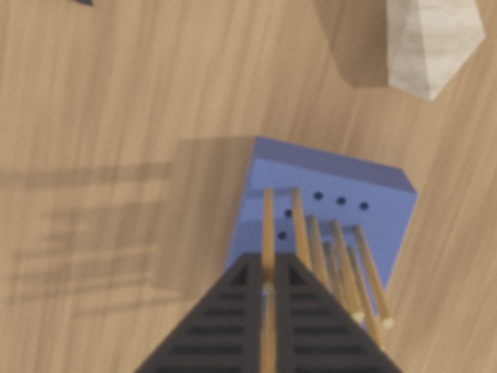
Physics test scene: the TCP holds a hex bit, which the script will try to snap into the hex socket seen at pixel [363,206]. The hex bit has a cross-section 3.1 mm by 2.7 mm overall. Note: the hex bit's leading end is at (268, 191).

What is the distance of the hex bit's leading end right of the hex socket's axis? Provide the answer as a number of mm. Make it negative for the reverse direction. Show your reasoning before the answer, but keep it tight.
Tip at (268, 191), hex socket at (363, 206)
Gap along the axis ≈ 5.6 mm
Pushed straight in, it lands at (268, 184)
Its miss has a component of 89.0 px left
Scale that way ≈ 3.2 px/mm
Offset = 89.0 / 3.2 = 27.8 mm
Final answer: -27.8
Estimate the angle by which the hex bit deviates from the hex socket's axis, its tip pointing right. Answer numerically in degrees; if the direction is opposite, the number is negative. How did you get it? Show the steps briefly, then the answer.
Tip at (268, 191)
50 mm back along its center line: (268, 271)
If it were straight, that would be at (269, 272)
The difference has a component of 1.1 px left
At about 4.4 px/mm, that's 1.1 / 4.4 = 0.2 mm
Its tail end leans asin(0.2 / 50) = 0° that way
Final answer: 0
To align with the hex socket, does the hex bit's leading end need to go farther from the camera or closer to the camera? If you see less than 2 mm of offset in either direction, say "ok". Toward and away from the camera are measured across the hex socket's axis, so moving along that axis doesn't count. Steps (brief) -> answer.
Tip at (268, 191), hex socket at (363, 206)
Gap along the axis ≈ 5.6 mm
Pushed straight in, it lands at (268, 184)
Its miss has a component of 40.7 px closer to the camera
Scale that way ≈ 2.96 px/mm
Offset = 40.7 / 2.96 = 13.8 mm
Final answer: farther
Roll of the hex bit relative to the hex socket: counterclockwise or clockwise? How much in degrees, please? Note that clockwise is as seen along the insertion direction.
Can't tell exactly from this view: somewhere between 9 deg counterclockwise and 46 deg counterclockwise. A closer look or another angle would help.
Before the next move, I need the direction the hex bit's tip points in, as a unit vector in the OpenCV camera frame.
[0.00, -0.32, 0.95]
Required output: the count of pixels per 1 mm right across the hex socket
3.2
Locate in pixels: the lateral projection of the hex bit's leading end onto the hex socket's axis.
(366, 213)
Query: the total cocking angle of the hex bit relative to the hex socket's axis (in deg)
0 deg
